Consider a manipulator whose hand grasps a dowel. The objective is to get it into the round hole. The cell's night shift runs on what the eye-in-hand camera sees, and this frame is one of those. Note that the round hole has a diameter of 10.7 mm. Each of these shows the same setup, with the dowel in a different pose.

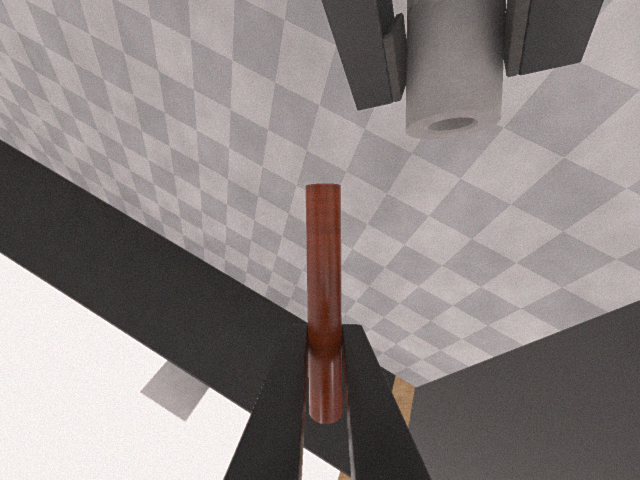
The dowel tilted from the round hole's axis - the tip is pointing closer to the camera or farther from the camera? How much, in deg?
0.0°
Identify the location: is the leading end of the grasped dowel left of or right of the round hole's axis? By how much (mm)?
32.7 mm left
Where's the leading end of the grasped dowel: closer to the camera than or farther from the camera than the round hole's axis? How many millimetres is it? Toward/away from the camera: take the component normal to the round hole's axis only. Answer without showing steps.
0.9 mm farther

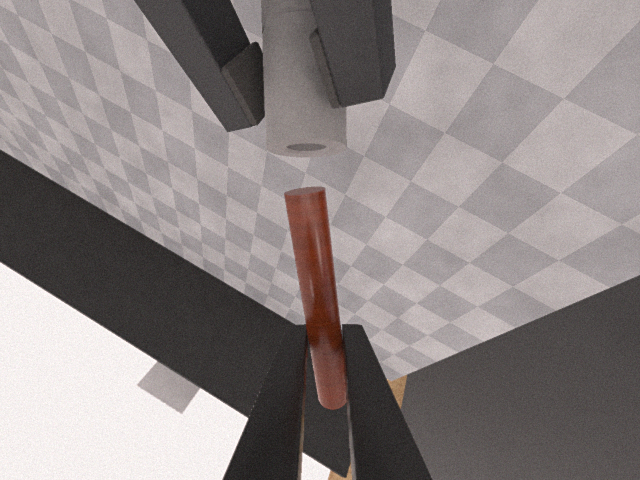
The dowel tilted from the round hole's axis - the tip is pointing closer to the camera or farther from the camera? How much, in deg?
14.1° closer
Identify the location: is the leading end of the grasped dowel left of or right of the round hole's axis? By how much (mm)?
0.7 mm left
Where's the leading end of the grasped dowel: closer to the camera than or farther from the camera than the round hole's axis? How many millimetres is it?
7.2 mm closer

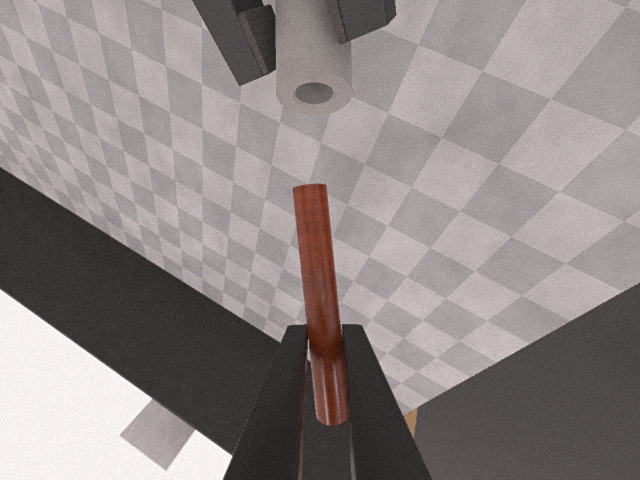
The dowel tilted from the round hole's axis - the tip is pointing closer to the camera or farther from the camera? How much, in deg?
4.5° closer
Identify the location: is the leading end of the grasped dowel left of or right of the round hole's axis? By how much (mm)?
1.6 mm left
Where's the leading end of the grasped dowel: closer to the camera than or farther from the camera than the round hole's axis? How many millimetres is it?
4.2 mm farther

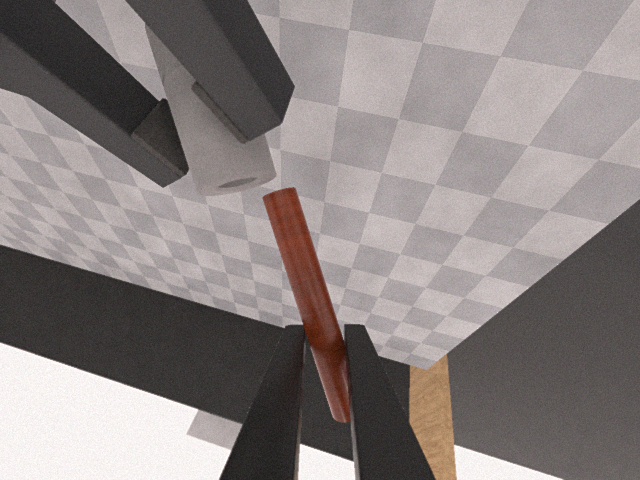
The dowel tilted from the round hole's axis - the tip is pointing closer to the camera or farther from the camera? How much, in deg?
1.7° farther
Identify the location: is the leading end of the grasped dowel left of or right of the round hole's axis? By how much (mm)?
10.0 mm right
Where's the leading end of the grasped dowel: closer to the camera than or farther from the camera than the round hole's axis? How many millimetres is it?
3.7 mm farther

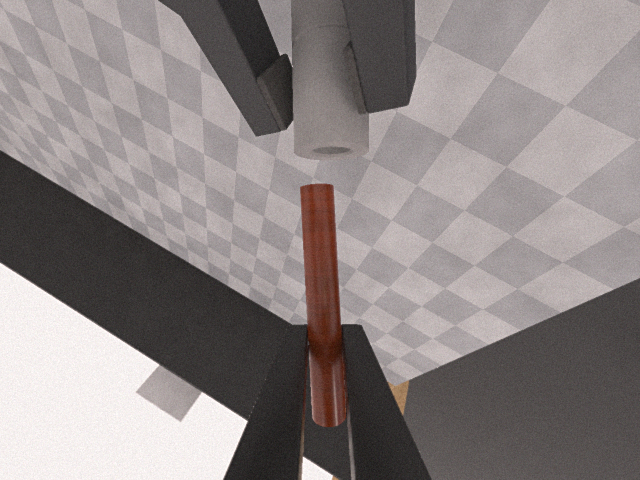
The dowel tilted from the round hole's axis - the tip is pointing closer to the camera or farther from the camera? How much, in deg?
4.4° farther
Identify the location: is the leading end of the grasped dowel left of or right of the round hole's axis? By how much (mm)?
4.3 mm left
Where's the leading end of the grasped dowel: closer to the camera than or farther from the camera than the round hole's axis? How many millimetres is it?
2.8 mm farther

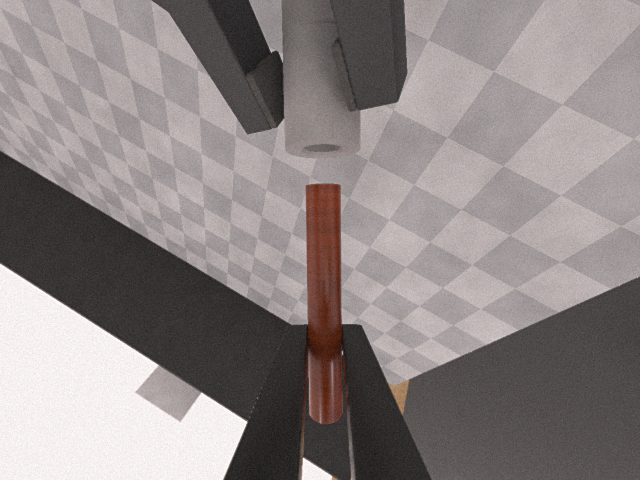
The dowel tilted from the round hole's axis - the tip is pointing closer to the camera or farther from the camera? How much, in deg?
0.0°
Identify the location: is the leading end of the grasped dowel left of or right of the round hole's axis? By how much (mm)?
0.0 mm
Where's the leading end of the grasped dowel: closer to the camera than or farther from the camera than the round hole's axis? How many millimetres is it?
0.0 mm

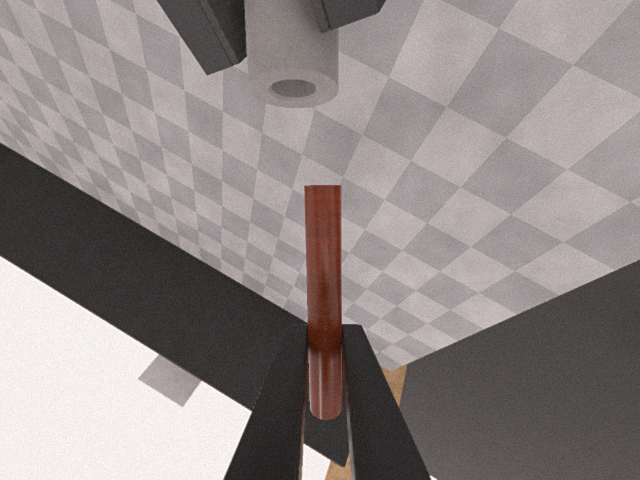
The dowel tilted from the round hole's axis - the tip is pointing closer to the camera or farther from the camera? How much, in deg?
2.9° closer
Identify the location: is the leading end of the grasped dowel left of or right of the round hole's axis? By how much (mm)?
6.8 mm right
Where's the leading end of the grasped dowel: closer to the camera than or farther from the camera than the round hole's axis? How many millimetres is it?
5.7 mm farther

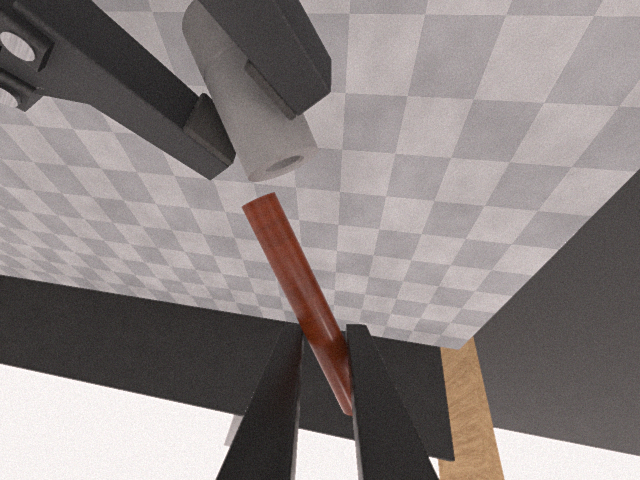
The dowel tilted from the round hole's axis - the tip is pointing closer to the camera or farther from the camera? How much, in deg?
3.4° closer
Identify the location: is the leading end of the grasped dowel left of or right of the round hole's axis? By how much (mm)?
10.3 mm left
